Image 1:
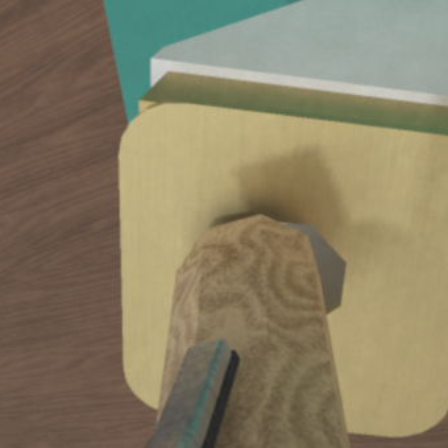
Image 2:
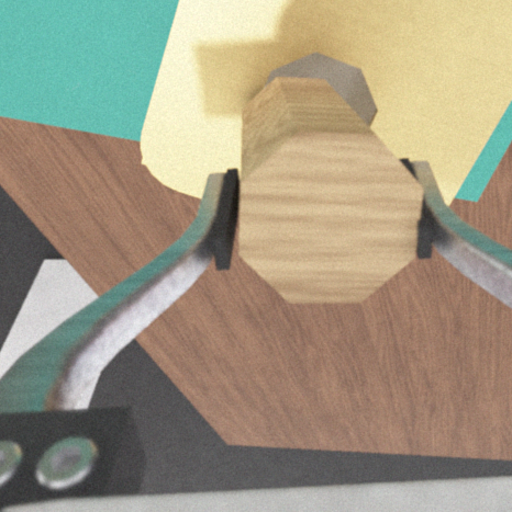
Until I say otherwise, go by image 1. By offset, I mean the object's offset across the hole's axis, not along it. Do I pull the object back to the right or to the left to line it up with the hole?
right
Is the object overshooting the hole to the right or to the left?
left
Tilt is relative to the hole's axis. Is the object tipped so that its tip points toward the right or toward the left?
Its tip points toward the left.
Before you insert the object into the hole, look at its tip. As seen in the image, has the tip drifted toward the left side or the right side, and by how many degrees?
The left side, 13 degrees
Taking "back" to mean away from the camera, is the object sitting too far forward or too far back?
too far forward
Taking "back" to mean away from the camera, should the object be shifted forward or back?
back
